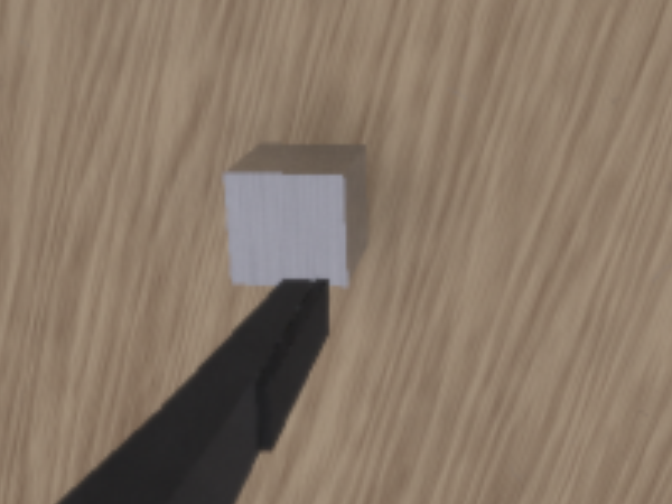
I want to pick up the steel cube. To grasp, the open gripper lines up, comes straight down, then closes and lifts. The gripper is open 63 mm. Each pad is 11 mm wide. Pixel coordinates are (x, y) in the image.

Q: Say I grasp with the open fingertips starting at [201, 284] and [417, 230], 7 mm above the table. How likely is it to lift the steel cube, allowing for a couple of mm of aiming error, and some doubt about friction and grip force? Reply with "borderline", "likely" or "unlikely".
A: borderline
